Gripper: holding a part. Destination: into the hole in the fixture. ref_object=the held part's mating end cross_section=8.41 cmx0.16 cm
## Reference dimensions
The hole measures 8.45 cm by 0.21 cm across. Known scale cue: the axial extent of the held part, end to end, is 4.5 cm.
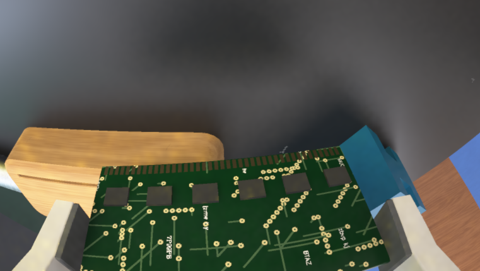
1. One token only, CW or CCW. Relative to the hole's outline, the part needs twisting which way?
CW
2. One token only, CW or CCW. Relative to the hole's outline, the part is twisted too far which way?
CCW
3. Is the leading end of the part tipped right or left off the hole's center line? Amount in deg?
3 degrees left
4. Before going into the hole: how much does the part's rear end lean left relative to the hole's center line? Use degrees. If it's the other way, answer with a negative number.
-3
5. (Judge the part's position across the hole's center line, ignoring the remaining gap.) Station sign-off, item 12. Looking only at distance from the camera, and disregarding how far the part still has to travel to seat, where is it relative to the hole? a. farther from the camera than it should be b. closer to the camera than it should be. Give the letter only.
b
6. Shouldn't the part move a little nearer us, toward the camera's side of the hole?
No
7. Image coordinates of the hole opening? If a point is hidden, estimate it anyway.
(93, 185)
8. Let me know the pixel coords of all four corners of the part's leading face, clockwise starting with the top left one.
(107, 165), (334, 146), (333, 149), (108, 168)
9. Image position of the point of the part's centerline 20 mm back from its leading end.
(227, 213)
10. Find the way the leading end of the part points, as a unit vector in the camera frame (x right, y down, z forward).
[-0.11, -0.58, 0.81]
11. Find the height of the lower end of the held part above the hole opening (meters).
0.004
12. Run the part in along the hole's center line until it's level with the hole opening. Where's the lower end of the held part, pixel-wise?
(221, 153)
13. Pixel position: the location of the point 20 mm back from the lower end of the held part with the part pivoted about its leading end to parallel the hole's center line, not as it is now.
(223, 213)
